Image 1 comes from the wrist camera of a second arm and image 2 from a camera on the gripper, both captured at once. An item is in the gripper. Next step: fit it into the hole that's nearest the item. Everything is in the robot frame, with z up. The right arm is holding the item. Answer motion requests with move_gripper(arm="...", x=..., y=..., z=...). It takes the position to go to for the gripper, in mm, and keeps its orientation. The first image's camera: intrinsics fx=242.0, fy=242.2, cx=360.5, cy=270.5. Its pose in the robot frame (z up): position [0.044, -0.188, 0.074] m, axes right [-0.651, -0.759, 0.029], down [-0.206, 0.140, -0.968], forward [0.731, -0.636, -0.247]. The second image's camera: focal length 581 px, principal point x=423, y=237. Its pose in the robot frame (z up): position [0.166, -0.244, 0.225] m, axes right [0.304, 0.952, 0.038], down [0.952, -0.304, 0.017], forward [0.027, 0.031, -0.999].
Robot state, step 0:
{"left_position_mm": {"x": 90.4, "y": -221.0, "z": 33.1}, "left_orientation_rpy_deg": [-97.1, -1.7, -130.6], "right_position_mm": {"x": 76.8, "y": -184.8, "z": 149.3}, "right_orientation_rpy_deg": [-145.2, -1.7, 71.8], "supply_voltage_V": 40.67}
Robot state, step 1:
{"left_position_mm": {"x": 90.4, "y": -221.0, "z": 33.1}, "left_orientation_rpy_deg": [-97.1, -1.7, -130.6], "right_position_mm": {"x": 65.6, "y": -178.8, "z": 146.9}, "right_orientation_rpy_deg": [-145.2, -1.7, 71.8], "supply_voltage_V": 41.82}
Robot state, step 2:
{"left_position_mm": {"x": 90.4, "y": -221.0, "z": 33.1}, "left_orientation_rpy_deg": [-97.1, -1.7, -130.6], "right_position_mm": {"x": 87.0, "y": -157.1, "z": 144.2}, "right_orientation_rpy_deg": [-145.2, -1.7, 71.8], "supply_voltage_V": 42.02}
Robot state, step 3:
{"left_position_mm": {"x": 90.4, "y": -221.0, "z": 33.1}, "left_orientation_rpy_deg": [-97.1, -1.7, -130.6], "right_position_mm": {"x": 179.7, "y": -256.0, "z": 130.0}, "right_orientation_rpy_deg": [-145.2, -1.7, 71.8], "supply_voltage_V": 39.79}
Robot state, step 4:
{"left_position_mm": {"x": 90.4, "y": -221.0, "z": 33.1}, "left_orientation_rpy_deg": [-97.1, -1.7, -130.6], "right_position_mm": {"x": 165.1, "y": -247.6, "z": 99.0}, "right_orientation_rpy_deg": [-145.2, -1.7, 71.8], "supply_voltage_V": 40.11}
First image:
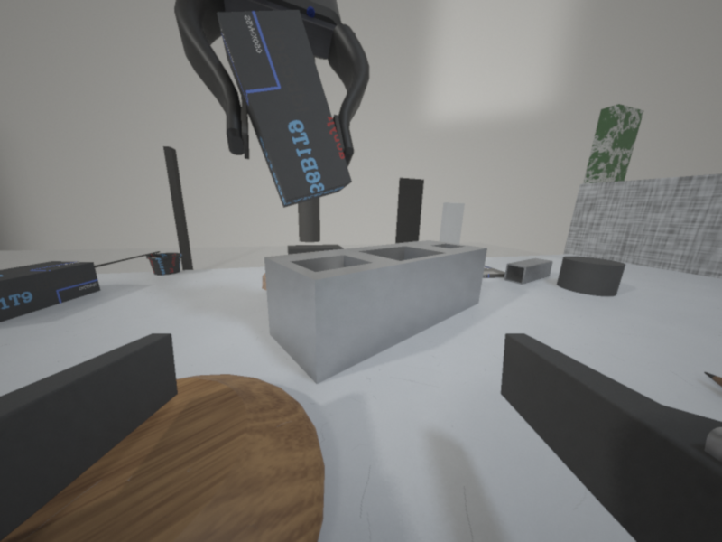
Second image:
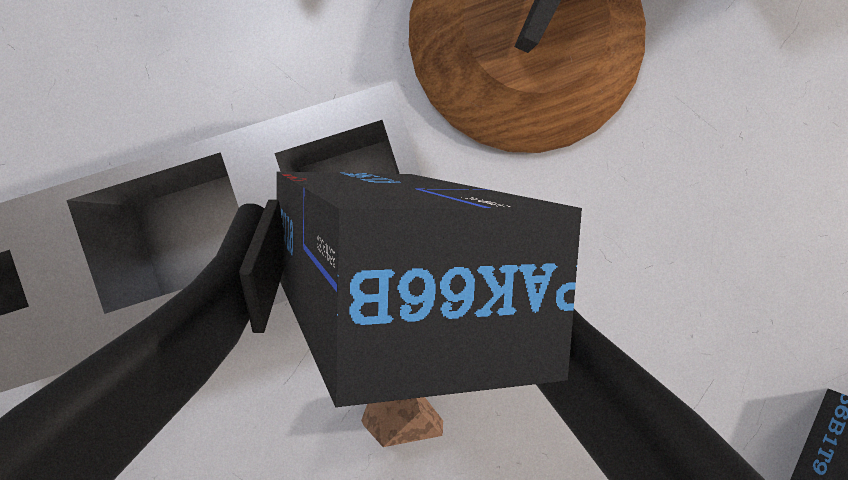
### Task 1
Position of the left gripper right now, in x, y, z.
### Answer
{"x": 90.4, "y": -221.0, "z": 33.1}
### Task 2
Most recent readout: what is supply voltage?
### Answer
40.11 V
